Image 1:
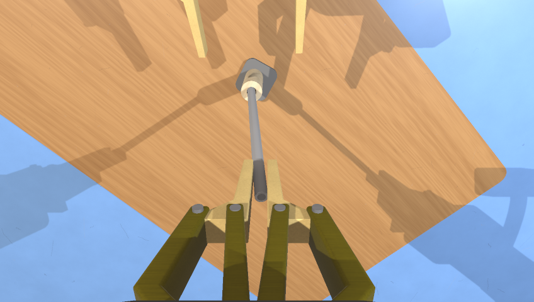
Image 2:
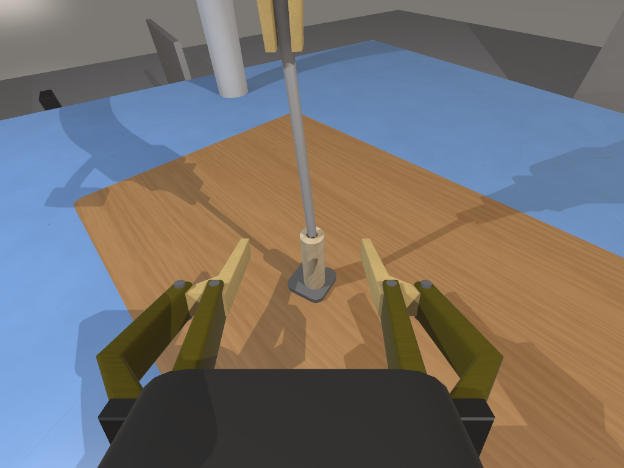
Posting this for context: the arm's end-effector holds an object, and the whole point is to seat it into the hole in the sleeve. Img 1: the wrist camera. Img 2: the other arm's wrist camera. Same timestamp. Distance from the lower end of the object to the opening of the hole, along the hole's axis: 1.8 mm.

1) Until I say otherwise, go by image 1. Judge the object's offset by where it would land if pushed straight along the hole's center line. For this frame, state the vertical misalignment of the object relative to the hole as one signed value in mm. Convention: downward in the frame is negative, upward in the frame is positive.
+1 mm

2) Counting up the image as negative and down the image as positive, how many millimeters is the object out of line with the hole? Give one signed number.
-1 mm

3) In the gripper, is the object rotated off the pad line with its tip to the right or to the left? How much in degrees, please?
5° left

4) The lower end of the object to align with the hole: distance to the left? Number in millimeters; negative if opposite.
0

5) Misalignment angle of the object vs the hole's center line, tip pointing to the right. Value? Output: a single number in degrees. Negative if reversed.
-5

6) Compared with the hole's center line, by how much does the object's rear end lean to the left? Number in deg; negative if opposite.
-5

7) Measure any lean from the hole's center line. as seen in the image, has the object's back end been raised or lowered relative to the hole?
it's been lowered.

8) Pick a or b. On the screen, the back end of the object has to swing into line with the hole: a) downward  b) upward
b
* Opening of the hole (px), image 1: (251, 91)
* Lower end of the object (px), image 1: (251, 90)
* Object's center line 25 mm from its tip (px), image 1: (252, 102)
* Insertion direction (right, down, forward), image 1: [0.00, -0.42, 0.91]
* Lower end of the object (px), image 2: (312, 234)
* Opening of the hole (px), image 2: (312, 234)
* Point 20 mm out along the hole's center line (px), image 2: (311, 214)
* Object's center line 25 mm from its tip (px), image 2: (308, 205)
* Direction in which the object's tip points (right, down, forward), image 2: [0.11, 0.80, 0.60]
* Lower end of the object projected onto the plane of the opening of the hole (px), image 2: (312, 235)
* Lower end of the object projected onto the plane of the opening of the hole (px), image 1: (251, 90)
